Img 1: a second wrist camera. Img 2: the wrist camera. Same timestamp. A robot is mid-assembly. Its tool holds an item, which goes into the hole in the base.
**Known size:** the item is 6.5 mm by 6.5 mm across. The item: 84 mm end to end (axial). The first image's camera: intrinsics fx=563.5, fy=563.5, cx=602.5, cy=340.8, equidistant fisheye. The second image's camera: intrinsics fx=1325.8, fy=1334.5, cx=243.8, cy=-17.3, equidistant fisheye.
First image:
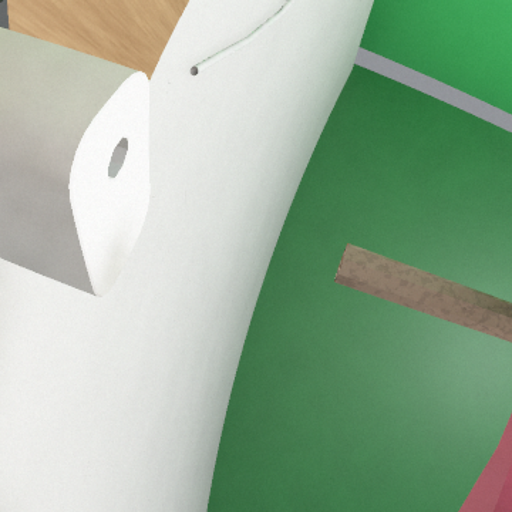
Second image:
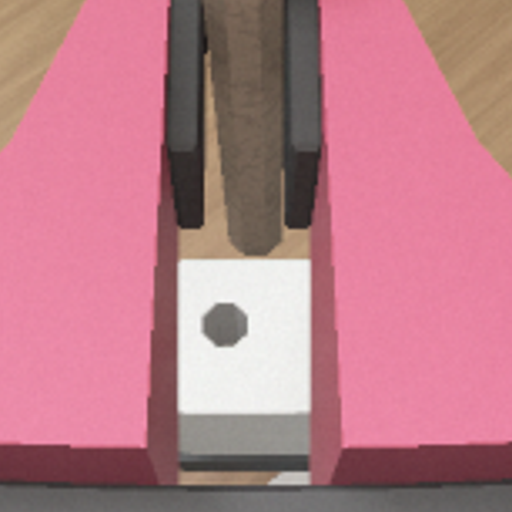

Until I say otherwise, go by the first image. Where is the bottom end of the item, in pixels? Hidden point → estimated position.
(340, 262)

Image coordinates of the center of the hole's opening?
(119, 158)

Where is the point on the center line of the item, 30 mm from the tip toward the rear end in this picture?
(496, 317)

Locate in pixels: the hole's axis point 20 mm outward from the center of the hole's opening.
(221, 195)

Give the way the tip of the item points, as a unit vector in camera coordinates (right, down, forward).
[-0.82, -0.30, -0.49]

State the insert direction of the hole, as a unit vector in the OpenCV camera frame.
[-0.82, -0.30, -0.49]

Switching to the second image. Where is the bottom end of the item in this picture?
(255, 231)

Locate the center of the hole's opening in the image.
(225, 324)

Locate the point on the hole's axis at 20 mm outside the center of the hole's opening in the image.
(219, 284)

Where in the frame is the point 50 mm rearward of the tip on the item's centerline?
(245, 34)

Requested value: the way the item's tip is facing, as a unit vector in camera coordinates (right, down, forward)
[0.03, 0.51, 0.86]

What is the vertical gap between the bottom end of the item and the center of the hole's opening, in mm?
42.9 mm

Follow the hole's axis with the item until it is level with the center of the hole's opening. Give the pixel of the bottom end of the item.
(261, 327)

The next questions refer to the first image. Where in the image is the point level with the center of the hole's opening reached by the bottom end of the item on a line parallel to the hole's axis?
(119, 182)

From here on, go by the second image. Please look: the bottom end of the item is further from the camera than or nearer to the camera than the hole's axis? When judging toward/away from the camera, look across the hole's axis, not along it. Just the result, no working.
Nearer

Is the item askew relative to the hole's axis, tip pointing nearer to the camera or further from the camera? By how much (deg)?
0°

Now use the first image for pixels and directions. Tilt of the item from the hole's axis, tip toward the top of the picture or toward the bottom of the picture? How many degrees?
0°

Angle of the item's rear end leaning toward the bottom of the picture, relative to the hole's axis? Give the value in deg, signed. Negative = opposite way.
0

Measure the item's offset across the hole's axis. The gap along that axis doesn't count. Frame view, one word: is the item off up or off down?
down

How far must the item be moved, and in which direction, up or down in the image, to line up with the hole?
3.6 mm up
